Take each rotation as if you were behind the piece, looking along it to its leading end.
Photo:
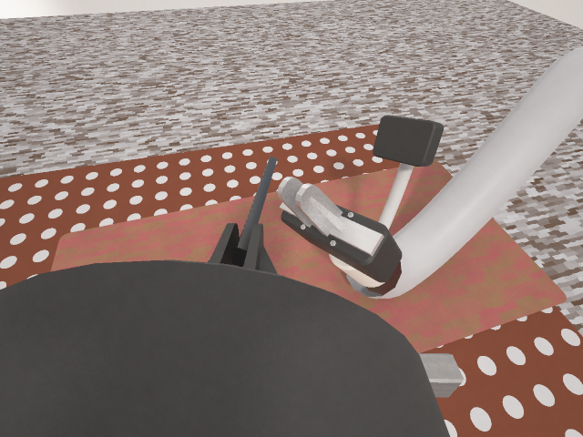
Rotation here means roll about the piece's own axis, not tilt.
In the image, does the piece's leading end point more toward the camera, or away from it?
Away
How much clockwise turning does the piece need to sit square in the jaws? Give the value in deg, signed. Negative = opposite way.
-22
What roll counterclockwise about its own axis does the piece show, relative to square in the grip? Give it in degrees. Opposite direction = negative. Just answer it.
-22
